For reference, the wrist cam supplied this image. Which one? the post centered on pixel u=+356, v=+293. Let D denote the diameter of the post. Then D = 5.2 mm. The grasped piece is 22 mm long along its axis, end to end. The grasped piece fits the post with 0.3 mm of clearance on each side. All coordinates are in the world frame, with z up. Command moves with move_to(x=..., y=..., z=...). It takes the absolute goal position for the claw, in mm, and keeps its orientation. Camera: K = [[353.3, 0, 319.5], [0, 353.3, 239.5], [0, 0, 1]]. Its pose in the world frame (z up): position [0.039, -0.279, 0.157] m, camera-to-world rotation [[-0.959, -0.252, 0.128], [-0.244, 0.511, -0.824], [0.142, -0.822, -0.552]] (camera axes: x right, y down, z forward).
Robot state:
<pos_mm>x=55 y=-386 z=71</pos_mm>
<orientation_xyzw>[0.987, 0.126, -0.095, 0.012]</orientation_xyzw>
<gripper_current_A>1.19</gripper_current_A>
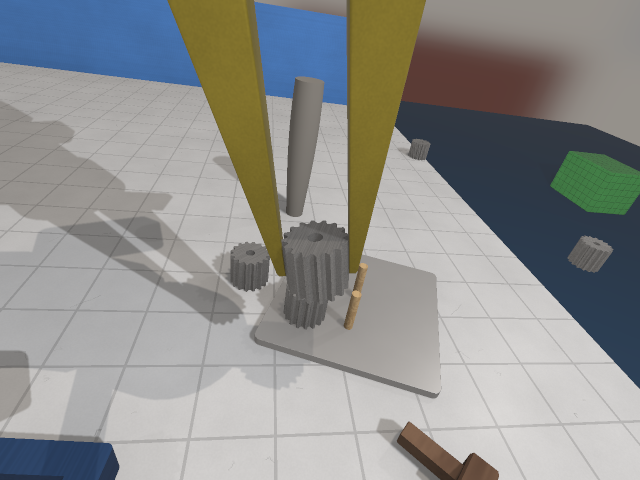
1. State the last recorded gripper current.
1.19 A

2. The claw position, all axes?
x=55 y=-386 z=71

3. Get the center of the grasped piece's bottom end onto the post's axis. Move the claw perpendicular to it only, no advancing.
move_to(x=39, y=-426, z=71)

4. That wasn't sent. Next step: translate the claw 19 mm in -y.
move_to(x=55, y=-405, z=71)
